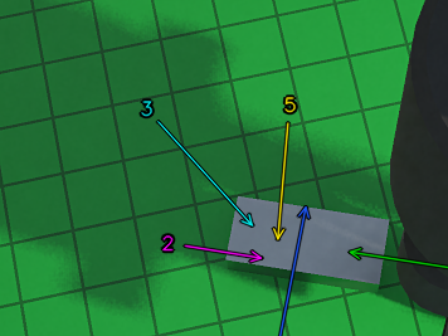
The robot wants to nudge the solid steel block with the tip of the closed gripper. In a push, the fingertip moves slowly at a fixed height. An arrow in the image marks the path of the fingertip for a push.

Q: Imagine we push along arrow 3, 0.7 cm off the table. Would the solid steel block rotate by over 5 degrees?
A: Yes
